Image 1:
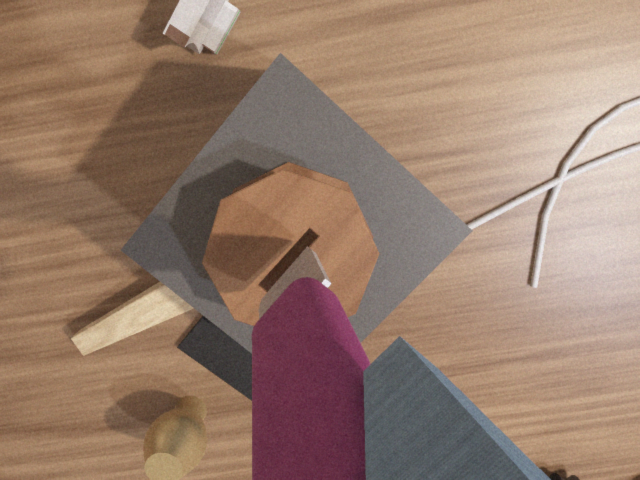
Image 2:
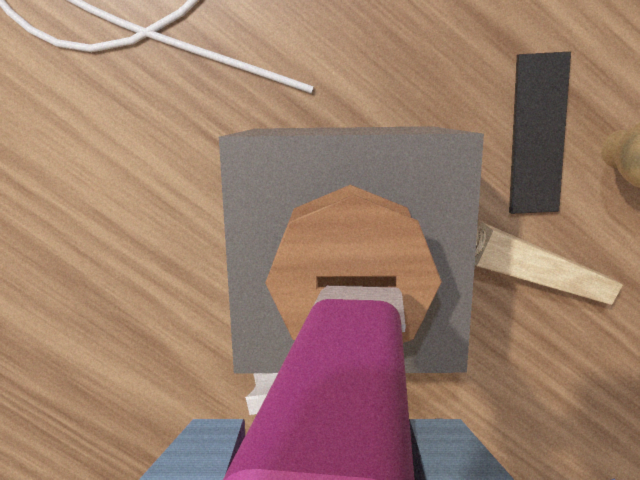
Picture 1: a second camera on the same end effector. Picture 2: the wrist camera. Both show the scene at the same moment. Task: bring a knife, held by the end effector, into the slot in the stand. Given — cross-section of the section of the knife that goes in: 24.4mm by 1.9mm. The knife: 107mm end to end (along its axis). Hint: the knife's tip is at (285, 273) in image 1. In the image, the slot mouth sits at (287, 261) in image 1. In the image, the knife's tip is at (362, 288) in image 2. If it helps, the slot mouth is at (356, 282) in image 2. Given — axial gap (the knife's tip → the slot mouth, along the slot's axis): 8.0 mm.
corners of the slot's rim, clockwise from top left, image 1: (309, 228), (318, 236), (266, 293), (257, 285)
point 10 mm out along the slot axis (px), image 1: (285, 270)
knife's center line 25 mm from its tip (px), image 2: (357, 311)
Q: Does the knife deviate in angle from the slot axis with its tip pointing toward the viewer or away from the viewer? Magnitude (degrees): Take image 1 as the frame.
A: away, 4 deg
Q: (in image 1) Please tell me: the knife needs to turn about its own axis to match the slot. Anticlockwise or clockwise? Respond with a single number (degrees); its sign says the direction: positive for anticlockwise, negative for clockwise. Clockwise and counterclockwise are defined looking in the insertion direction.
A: 0
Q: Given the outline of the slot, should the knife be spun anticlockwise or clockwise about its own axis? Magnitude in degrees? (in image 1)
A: 0 deg
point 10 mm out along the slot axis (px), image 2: (358, 293)
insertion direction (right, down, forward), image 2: [0.02, -0.25, 0.97]
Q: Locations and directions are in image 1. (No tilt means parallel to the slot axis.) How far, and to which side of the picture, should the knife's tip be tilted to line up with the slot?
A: 8° to the right
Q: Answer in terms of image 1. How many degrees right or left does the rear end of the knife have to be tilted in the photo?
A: 8° left.
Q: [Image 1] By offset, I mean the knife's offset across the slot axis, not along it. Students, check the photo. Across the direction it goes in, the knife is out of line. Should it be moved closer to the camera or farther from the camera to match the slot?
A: Closer
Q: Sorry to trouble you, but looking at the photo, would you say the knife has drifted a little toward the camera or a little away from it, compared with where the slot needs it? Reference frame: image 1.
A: away
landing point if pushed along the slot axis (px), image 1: (287, 266)
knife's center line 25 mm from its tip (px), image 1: (291, 301)
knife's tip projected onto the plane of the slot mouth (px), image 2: (360, 279)
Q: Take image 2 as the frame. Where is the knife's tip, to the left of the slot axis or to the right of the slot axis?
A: right
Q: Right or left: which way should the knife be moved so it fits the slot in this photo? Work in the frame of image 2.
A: left
